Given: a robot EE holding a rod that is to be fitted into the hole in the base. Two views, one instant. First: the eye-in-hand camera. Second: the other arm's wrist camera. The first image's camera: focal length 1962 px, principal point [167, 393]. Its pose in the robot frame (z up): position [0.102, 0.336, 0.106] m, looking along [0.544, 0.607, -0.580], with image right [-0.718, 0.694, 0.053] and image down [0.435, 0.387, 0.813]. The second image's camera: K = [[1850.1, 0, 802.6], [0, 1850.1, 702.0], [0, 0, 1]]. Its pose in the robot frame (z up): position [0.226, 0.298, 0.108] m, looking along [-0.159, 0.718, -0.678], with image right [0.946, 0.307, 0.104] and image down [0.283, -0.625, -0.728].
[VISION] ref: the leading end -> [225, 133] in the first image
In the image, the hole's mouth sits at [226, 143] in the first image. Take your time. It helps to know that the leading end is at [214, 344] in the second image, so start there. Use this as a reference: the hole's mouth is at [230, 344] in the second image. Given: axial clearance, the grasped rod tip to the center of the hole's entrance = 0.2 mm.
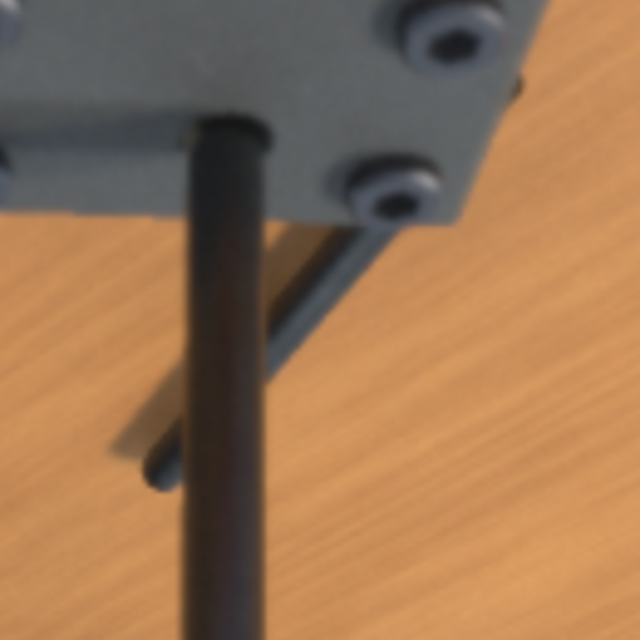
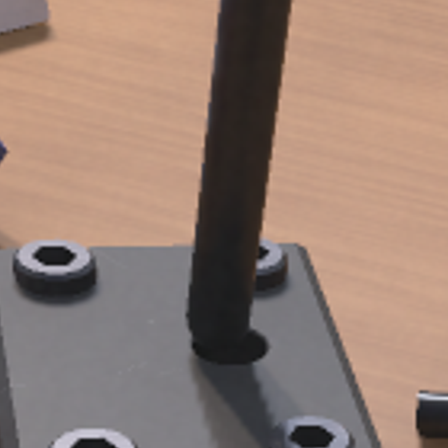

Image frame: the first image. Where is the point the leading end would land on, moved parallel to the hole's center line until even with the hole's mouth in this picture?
[225, 131]

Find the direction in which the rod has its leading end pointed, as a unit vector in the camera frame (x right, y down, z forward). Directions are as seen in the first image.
[0.02, -0.91, 0.42]

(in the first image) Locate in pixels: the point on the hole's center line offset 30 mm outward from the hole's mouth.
[262, 618]

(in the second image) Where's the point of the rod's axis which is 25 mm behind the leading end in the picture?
[252, 28]

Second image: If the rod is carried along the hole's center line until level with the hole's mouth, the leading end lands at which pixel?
[215, 346]

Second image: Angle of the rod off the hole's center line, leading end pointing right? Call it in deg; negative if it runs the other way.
-7

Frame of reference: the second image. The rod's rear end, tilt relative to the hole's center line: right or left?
right

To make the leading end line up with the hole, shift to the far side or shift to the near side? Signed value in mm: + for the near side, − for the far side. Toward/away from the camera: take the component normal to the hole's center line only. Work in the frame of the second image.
-0.4

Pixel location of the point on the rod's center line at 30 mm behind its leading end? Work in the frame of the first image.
[222, 635]

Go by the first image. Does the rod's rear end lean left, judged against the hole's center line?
yes
